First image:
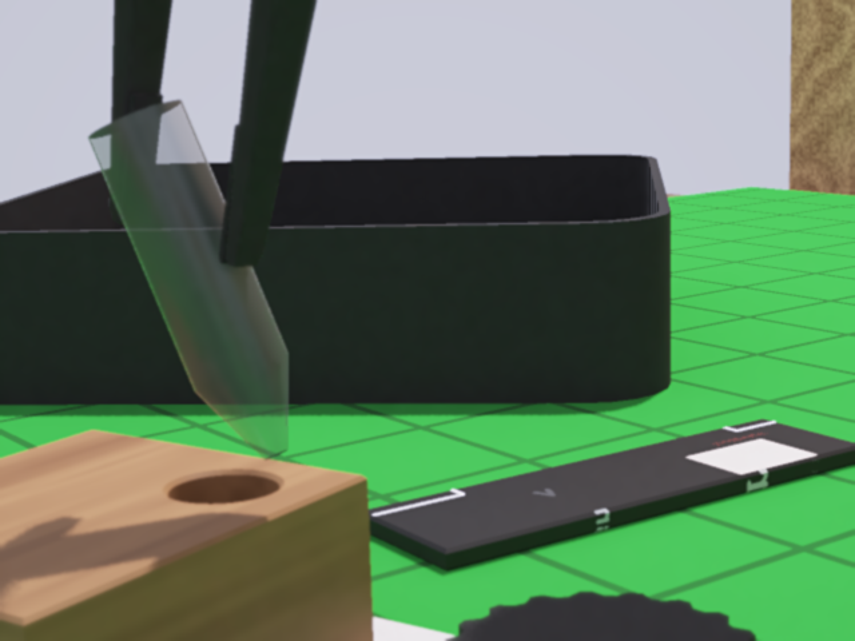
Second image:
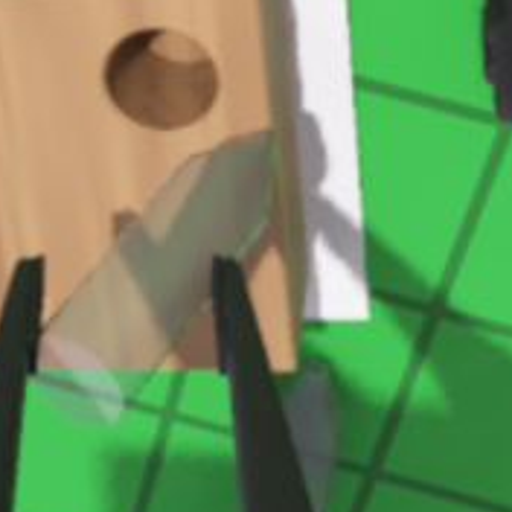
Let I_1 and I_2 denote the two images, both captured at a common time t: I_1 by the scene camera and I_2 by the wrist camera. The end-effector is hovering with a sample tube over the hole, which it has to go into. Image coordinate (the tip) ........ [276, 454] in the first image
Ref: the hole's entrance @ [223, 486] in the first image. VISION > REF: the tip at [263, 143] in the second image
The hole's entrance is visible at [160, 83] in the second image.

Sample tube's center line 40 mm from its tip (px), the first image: [145, 144]
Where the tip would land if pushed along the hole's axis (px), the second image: [269, 114]

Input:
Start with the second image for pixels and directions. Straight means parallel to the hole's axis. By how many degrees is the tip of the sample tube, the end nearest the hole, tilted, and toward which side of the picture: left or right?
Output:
18° to the right
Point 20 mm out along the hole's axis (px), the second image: [132, 166]
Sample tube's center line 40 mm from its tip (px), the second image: [89, 361]
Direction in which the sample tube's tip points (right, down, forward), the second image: [0.51, -0.53, 0.68]
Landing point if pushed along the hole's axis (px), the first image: [279, 511]
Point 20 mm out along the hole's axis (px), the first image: [214, 332]
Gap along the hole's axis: 7 mm

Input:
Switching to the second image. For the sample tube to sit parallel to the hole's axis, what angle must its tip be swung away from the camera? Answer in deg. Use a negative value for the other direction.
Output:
13

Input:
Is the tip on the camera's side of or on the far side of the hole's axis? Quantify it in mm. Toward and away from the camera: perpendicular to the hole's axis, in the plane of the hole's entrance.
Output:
0 mm

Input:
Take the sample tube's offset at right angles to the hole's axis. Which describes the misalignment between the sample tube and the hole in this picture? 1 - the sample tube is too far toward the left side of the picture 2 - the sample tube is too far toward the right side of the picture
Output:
2

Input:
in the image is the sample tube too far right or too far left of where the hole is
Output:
too far right
